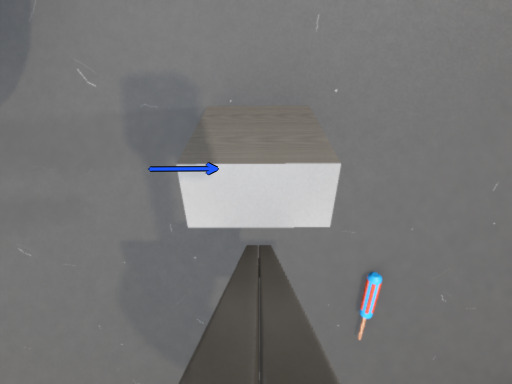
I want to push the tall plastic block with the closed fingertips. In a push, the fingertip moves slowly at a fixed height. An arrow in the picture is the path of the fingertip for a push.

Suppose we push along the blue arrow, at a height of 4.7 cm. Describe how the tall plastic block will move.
It slides along with almost no turn.
